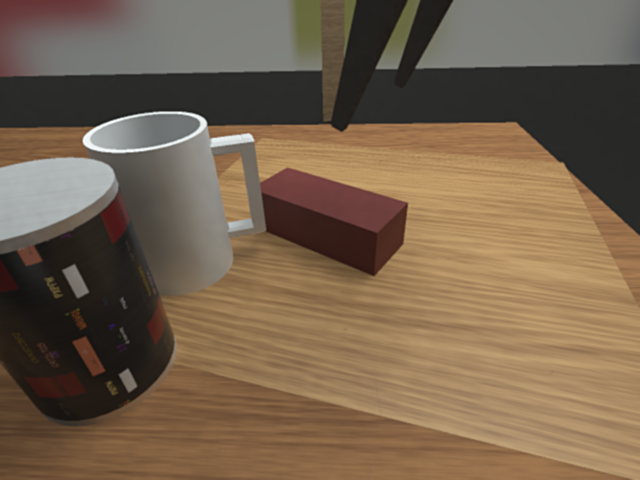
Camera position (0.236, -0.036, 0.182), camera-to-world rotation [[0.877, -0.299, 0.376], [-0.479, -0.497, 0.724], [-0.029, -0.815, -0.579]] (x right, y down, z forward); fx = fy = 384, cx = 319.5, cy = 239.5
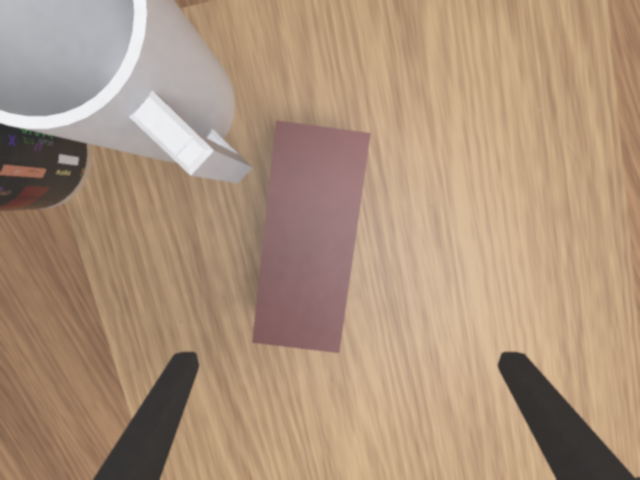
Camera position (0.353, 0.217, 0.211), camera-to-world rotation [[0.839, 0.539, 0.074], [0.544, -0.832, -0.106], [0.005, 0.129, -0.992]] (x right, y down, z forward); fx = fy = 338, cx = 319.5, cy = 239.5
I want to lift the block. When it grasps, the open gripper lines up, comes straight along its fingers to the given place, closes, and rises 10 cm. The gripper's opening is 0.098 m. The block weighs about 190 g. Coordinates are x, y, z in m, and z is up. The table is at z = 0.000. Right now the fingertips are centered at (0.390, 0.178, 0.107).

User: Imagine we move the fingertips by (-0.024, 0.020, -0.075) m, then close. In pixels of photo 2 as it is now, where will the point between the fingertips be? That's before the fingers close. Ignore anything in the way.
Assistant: (318, 239)

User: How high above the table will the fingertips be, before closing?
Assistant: 0.032 m

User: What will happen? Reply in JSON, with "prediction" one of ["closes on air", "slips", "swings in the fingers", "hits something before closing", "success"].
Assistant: {"prediction": "success"}
